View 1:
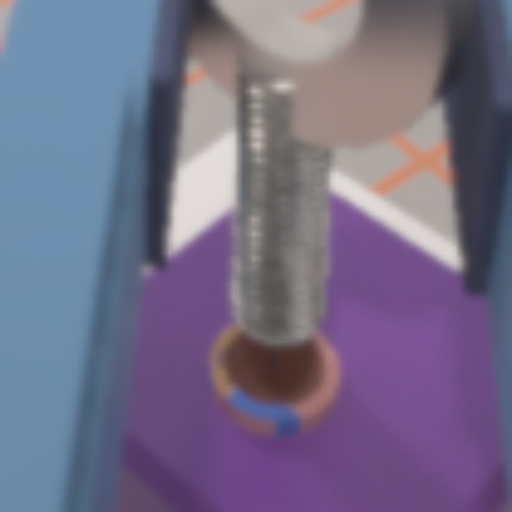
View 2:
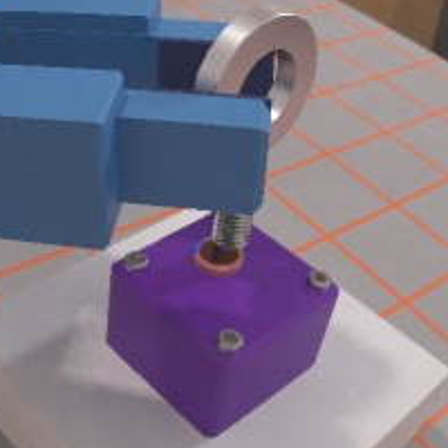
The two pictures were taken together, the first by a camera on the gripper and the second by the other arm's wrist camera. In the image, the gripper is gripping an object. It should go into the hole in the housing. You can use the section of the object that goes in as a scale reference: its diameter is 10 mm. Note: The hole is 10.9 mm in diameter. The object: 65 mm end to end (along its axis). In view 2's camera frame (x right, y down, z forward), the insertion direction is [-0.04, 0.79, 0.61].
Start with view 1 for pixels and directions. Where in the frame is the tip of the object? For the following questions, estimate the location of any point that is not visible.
(277, 310)
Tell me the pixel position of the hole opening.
(275, 363)
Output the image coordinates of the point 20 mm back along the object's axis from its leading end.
(283, 162)
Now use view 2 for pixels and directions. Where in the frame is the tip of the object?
(229, 239)
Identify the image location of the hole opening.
(218, 252)
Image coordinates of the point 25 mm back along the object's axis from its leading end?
(244, 160)
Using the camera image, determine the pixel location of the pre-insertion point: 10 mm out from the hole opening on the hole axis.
(223, 224)
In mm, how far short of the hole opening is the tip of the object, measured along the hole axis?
5 mm
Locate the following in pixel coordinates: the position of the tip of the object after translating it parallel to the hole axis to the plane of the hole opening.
(226, 253)
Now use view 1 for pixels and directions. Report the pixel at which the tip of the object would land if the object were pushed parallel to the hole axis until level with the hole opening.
(275, 346)
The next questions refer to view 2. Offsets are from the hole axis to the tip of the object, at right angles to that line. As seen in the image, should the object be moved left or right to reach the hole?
Left
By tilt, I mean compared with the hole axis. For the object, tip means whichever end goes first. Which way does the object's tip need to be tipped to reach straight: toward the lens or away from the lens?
Away from the lens, by 2.0°.
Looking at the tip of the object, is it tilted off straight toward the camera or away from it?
Toward
